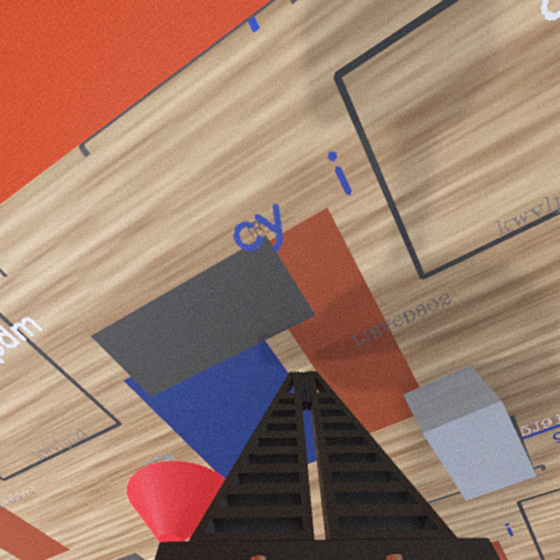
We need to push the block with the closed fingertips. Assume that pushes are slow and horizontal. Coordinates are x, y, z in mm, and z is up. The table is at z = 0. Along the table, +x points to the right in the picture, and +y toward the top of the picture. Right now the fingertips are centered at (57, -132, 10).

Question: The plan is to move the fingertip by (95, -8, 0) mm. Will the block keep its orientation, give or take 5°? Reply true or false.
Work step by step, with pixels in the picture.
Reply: The push goes from (303, 375) to (488, 387).
In the picture, it goes mostly right.
The center of mass is at (468, 434). Projected to the push's height, it's at (465, 430).
The push's line passes above the center of mass.
Pushing right, above the center of mass, turns it clockwise.
Answer: false
